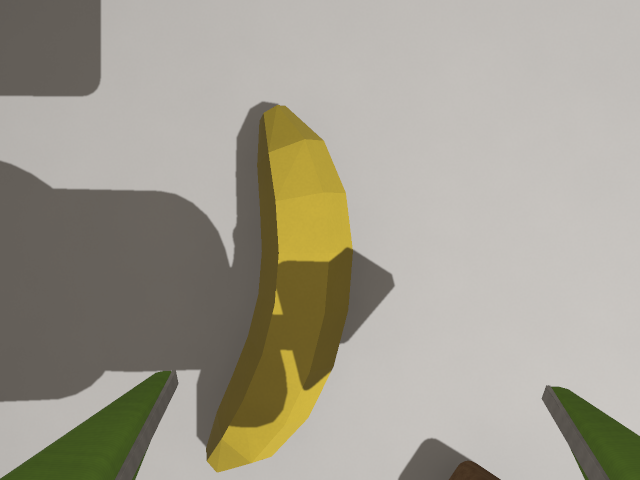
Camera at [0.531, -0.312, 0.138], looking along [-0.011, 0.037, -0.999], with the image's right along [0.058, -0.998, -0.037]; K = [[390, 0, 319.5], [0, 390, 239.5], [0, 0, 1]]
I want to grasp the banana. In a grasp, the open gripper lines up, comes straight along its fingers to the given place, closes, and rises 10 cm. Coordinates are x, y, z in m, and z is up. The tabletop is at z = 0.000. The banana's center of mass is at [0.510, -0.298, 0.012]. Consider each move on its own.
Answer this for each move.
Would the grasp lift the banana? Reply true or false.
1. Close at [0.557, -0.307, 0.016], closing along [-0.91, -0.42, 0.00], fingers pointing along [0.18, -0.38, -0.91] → false
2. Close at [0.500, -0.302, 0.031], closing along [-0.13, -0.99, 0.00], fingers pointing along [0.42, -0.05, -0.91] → false
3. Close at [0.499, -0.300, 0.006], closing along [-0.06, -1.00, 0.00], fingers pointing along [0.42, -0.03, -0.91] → true
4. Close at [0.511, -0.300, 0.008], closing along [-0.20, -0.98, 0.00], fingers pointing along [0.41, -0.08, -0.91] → true
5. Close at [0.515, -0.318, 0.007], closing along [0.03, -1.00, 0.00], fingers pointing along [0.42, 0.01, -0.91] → true
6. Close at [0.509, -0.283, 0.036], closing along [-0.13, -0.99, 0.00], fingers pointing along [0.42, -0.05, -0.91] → false
